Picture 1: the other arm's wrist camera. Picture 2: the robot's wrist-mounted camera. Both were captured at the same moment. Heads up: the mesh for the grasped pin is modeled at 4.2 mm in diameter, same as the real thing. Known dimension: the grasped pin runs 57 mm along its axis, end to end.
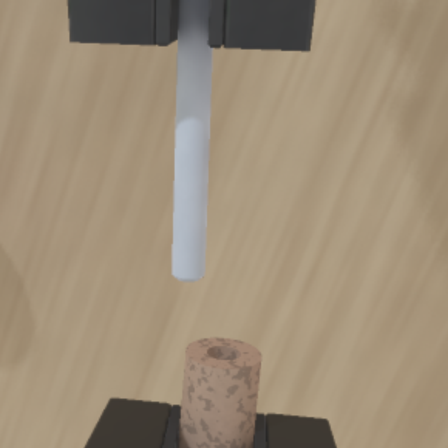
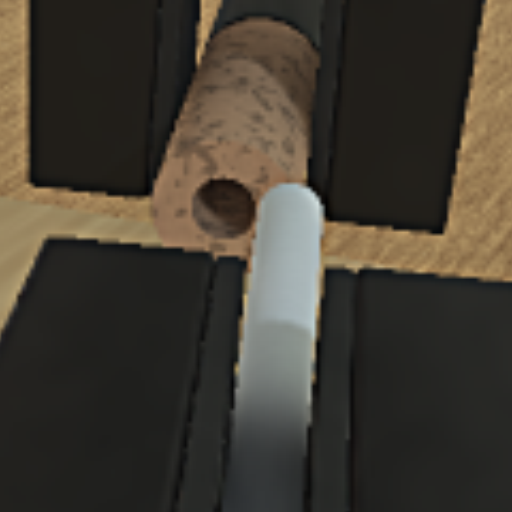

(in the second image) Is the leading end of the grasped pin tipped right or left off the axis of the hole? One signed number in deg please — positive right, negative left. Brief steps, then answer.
Leading end at [290, 209]
30 mm back along its center line: [269, 433]
If it were straight, that would be at [243, 430]
The difference has a component of 25.7 px right
At about 18.57 px/mm, that's 25.7 / 18.57 = 1.4 mm
Its rear end leans asin(1.4 / 30) = 3° that way, so its leading end points left
So: -3
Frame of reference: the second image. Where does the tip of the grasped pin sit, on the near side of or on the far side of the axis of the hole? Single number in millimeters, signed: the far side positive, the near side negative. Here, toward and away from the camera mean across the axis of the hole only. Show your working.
The second image: leading end at [290, 209], hole at [223, 208]
The first image: leading end at [188, 278], hole at [223, 352]
Let g be the gap along the axis, d the offset away from the second image's camera, and s the offset to the right in the second image
s ≈ 4.5 mm
In the second image it looks -1.2 mm out along the axis: 0.41 g + 0.91 d - 0.03 s = -1.2
In the first image it looks 8.9 mm out along the axis: 0.92 g + 0.4 d + 0.06 s = 8.9
Solving: g = 12.3 mm, d = -6.7 mm
So: -6.7
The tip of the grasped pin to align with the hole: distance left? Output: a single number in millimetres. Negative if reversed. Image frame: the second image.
4.5
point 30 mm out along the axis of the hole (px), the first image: [243, 137]
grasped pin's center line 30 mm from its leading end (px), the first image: [195, 38]
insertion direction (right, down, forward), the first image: [-0.08, 0.96, 0.27]
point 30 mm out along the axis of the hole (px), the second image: [167, 409]
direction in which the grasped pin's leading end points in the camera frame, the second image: [0.04, -0.22, 0.97]
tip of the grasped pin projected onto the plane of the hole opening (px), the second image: [305, 139]
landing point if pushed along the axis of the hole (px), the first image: [181, 367]
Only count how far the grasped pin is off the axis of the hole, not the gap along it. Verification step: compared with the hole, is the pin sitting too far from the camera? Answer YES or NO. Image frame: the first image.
NO
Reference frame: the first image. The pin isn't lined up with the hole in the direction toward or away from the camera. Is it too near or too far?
Too near
